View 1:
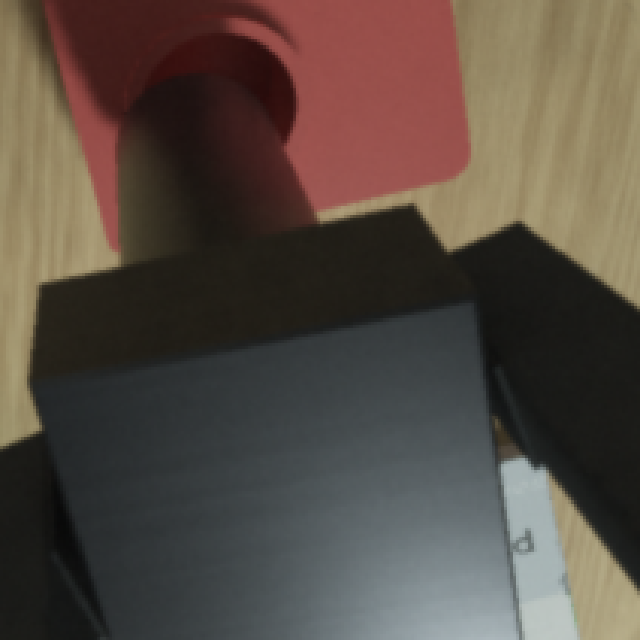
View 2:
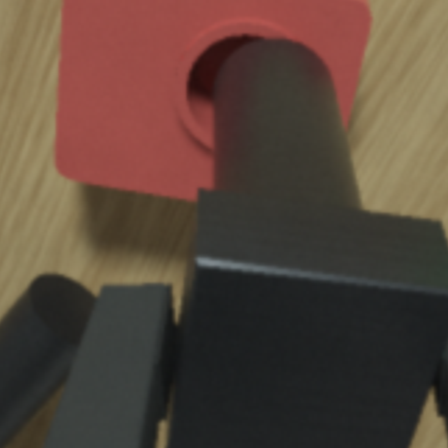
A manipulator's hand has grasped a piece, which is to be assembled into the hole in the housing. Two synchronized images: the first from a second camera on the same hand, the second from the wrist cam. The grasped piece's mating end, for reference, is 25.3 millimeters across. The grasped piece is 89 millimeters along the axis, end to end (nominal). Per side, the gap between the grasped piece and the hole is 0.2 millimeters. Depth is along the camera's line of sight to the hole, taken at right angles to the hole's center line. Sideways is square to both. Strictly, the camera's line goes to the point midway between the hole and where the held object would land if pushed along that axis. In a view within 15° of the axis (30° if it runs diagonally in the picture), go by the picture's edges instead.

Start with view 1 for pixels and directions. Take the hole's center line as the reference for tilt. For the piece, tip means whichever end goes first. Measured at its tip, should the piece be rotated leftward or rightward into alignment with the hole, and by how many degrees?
Leftward, 3.4°

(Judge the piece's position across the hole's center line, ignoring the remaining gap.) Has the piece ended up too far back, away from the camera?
Yes

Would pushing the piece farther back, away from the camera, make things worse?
Yes
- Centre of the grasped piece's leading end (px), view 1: [194, 150]
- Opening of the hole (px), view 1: [218, 111]
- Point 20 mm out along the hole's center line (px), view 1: [240, 149]
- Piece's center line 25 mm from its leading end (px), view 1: [210, 211]
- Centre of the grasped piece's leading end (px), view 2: [274, 97]
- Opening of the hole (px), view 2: [246, 93]
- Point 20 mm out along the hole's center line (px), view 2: [243, 135]
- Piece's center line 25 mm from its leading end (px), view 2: [280, 154]
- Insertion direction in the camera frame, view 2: [0.00, -0.59, 0.80]
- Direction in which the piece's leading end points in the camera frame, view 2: [-0.06, -0.60, 0.80]
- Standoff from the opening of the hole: 6.7 mm
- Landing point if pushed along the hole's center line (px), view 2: [274, 84]
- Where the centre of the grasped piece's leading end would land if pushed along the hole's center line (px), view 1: [189, 137]

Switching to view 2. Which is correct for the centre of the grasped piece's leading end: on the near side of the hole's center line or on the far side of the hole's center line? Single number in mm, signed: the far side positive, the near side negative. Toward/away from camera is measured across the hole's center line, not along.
-2.5

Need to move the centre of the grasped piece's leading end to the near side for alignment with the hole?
No

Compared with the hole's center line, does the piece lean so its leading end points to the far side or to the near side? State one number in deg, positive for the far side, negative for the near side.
0.0

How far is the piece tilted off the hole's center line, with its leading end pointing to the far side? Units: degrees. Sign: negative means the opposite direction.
0.0
